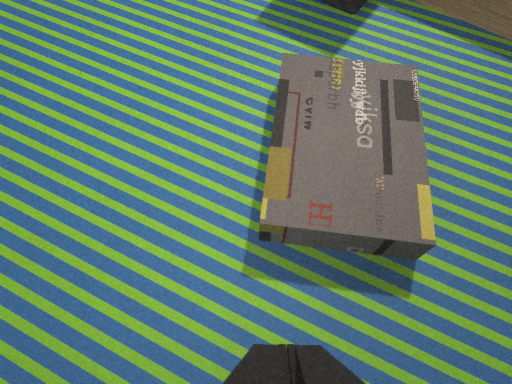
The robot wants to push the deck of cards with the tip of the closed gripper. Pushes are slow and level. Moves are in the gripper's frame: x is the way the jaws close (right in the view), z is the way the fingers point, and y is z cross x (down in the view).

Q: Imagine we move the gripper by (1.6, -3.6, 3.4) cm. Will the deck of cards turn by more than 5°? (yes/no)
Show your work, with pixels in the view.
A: The push goes from (286, 352) to (325, 204).
In the view, it goes mostly up.
The center of mass is at (343, 147). Projected to the push's height, it's at (345, 142).
The push's line passes through the center of mass.
Pushing up, through the center of mass, slides it with almost no turn.
Answer: no

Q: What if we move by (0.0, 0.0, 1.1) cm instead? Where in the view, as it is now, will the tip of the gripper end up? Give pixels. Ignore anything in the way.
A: (283, 329)

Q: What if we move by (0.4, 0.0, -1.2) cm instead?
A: (305, 380)

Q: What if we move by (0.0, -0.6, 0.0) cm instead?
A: (287, 334)
